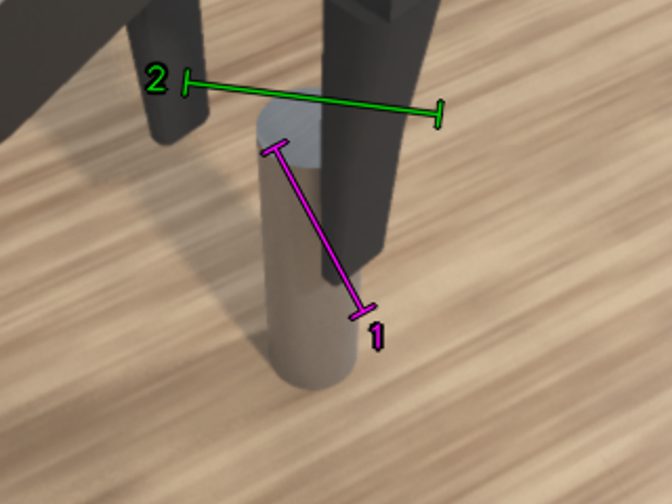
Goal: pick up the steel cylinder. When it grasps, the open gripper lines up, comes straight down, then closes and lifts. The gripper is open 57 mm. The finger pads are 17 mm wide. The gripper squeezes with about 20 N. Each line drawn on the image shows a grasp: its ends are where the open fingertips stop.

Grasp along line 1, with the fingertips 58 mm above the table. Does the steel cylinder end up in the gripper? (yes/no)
yes
